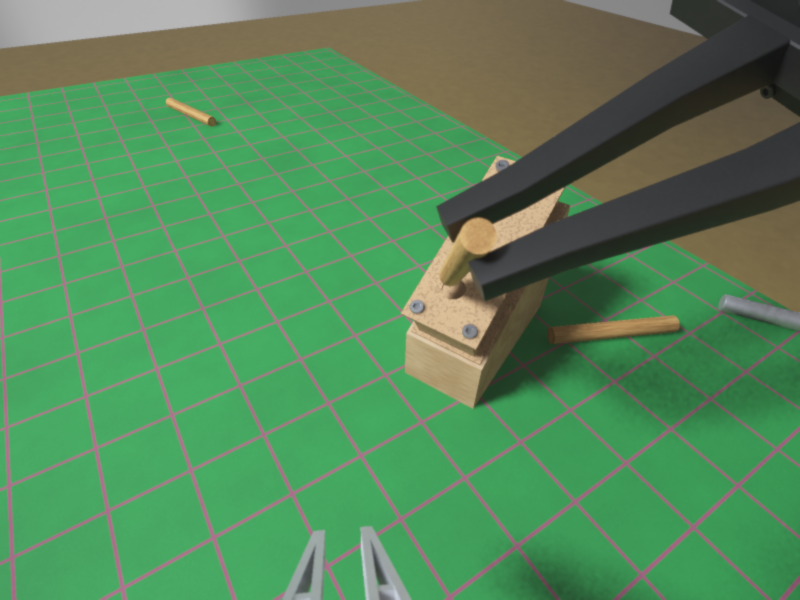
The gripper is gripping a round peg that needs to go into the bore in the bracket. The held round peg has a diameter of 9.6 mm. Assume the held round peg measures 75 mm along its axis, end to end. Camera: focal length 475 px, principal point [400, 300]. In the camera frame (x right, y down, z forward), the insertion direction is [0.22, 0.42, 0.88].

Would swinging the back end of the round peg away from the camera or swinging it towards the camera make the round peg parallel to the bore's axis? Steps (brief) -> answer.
Tip at [450, 275]
50 mm back along its center line: [466, 253]
If it were straight, that would be at [431, 204]
The difference has a component of 49.6 px towards the camera
At about 2.59 px/mm, that's 49.6 / 2.59 = 19.2 mm
Its back end leans asin(19.2 / 50) = 23° that way, so its tip points away from the camera
Answer: away

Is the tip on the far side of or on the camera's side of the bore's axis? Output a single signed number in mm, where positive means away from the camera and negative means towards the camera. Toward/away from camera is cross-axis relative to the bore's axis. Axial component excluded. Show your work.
Tip at [450, 275], bore at [453, 288]
Gap along the axis ≈ 12.4 mm
Pushed straight in, it lands at [454, 288]
Its miss has a component of 0.1 px away from the camera
Scale that way ≈ 2.01 px/mm
Offset = 0.1 / 2.01 = 0.0 mm
Answer: 0.0

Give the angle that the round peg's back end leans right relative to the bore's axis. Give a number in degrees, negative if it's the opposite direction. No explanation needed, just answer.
7
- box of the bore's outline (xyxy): [441, 277, 466, 299]
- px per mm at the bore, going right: 2.3
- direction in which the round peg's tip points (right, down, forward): [0.01, 0.09, 1.00]
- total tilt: 24 degrees
